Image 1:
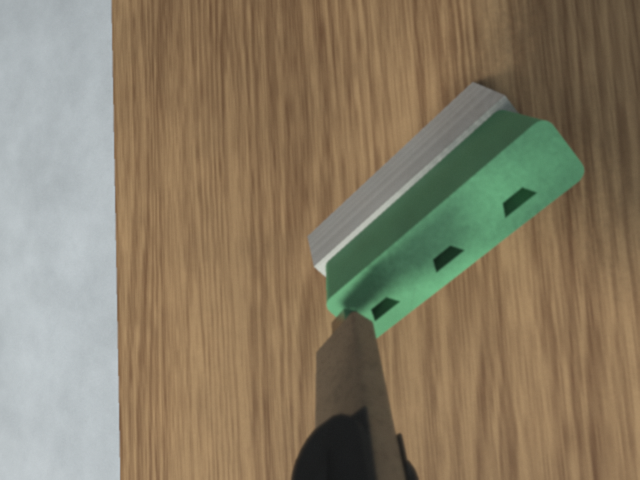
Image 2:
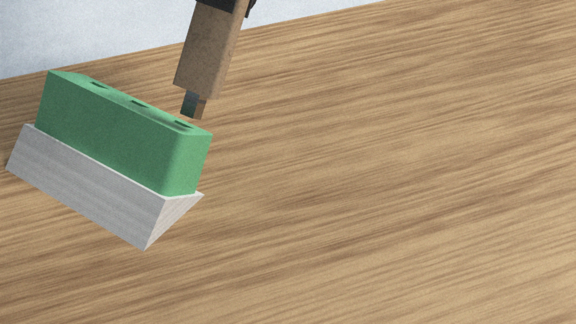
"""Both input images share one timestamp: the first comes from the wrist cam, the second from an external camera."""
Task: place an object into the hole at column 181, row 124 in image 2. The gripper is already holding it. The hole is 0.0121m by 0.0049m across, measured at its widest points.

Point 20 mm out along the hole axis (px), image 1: [392, 343]
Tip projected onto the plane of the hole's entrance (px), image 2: [183, 131]
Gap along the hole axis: 7.4 mm
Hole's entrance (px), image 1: [383, 307]
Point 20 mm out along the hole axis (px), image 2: [193, 83]
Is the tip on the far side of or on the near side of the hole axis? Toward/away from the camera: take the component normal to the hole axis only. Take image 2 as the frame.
Near side
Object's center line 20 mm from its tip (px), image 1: [345, 357]
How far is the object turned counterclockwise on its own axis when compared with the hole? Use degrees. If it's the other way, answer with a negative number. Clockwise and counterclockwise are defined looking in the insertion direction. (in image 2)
9
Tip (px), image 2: [188, 116]
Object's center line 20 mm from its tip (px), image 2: [201, 73]
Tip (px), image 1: [342, 318]
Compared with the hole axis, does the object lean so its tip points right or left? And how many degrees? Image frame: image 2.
0°
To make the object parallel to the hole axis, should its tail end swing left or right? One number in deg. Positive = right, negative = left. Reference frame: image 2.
0
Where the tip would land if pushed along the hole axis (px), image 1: [341, 306]
